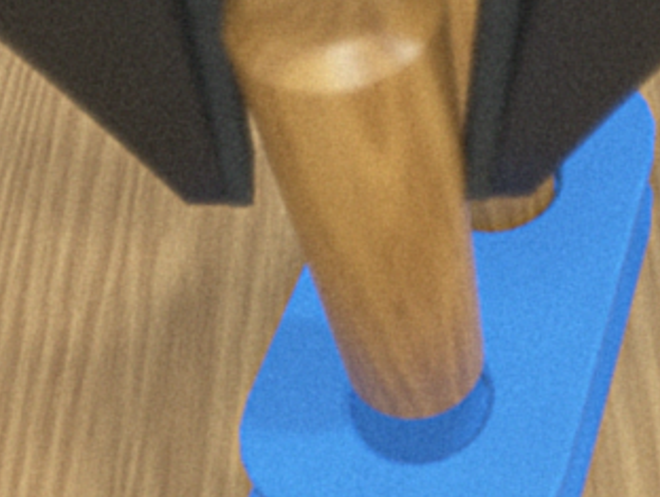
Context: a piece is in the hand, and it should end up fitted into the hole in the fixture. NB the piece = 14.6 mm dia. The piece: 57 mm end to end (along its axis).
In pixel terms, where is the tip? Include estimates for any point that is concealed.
(415, 361)
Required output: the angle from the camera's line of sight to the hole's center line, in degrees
30.4°
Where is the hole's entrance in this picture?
(417, 395)
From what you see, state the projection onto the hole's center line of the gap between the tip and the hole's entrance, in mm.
7 mm
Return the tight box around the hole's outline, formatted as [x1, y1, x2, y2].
[348, 336, 487, 458]
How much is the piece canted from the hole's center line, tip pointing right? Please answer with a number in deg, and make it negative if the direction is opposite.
-1.1
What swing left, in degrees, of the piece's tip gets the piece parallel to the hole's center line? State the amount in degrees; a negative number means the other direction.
-1.1
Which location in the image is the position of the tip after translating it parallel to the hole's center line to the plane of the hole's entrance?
(425, 395)
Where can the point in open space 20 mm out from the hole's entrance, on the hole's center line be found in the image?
(387, 294)
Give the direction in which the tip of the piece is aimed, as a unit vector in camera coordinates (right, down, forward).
[0.14, 0.45, 0.88]
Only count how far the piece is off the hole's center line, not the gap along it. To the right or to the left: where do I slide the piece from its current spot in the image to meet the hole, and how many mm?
To the left, 1 mm
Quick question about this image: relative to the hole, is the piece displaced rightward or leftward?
It's displaced rightward.
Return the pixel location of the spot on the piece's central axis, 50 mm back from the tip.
(344, 55)
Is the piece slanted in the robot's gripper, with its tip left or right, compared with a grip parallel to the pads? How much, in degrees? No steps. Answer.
Right, 7.2°
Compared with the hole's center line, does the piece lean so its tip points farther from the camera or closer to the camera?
Farther
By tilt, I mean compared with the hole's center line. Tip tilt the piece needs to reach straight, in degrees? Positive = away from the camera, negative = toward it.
-7.0°
